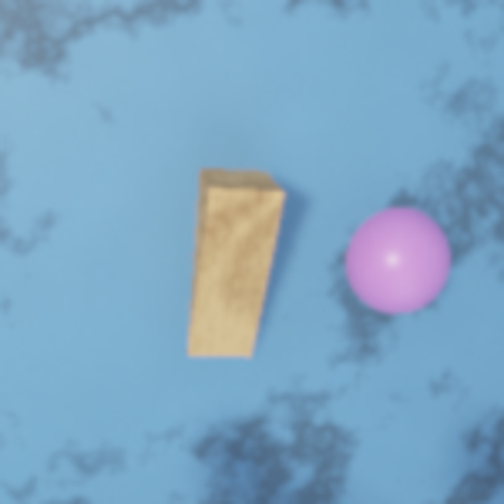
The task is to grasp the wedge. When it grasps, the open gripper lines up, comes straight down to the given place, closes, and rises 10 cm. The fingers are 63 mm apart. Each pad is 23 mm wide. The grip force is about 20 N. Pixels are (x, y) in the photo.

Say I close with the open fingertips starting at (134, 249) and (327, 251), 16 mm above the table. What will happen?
It's held firmly, and lifts cleanly.
